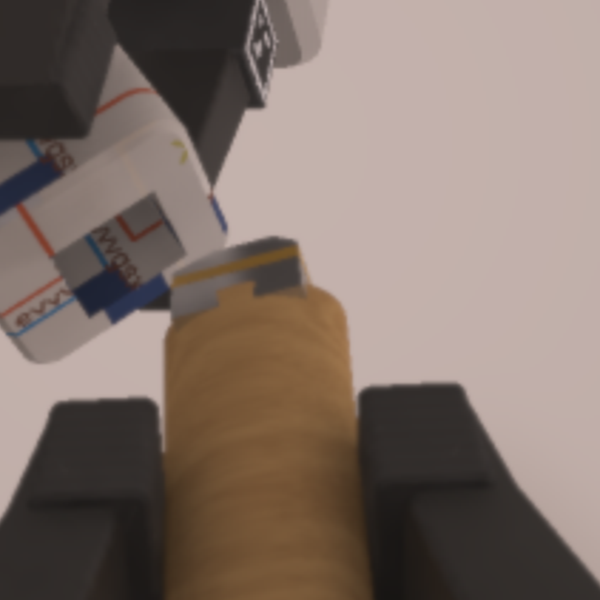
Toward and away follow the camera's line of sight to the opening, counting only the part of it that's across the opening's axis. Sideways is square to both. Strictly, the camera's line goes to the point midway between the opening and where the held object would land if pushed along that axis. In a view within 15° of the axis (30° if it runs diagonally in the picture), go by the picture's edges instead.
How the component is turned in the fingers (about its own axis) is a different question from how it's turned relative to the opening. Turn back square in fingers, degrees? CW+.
+15°
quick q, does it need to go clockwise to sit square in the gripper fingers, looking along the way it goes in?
yes
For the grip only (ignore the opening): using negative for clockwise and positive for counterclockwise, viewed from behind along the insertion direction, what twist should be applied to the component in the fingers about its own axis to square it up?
-15°
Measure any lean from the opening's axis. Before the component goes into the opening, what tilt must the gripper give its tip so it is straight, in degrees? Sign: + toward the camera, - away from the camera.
+24°
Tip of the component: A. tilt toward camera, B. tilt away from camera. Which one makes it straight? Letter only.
A
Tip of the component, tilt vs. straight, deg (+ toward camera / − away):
-24°
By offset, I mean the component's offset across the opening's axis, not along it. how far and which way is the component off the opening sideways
13.2 mm right
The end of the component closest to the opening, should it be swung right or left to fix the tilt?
It should be swung left.
